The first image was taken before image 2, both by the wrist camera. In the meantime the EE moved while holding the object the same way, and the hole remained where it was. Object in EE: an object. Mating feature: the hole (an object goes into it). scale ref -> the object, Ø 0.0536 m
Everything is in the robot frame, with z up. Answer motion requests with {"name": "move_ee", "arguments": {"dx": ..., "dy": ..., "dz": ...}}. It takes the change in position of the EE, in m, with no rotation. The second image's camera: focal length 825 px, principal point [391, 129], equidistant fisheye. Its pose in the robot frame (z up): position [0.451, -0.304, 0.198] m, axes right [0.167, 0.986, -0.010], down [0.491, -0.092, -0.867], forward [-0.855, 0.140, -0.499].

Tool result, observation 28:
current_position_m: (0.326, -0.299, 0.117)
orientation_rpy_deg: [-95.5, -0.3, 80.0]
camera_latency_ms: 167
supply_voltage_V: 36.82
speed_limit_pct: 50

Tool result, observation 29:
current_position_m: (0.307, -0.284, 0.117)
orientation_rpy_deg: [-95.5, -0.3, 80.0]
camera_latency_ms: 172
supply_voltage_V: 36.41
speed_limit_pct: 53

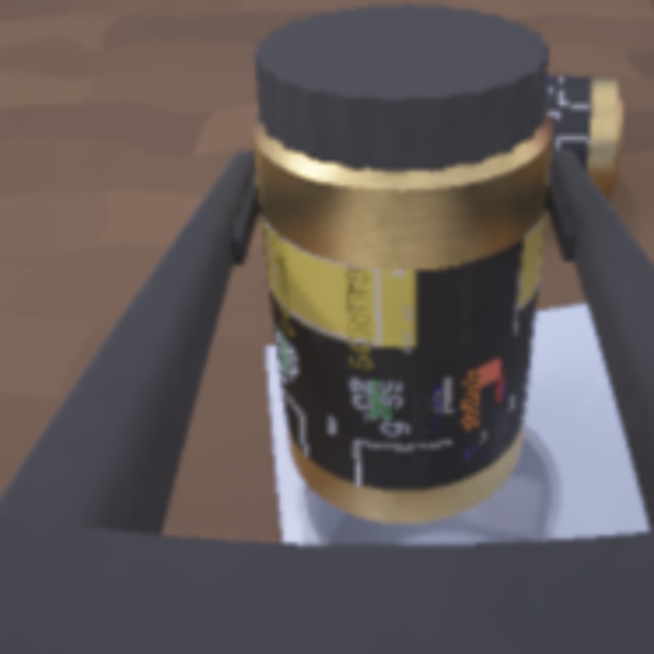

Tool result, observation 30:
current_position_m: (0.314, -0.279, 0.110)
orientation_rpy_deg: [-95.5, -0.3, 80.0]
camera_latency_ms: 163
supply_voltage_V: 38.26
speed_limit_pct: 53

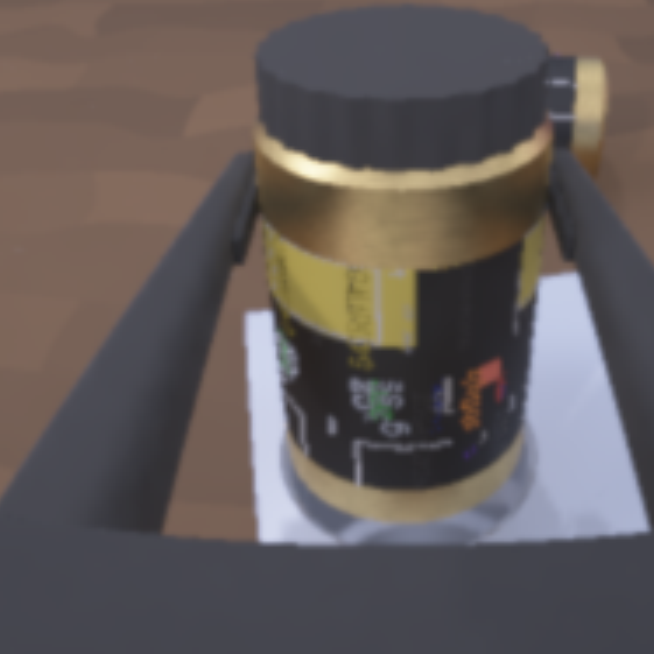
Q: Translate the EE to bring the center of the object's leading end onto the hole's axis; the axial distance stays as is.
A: {"name": "move_ee", "arguments": {"dx": -0.001, "dy": 0.001, "dz": 0.000}}

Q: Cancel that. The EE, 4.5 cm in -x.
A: {"name": "move_ee", "arguments": {"dx": -0.045, "dy": 0.000, "dz": 0.000}}

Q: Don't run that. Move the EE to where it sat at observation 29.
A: {"name": "move_ee", "arguments": {"dx": -0.007, "dy": -0.005, "dz": 0.007}}
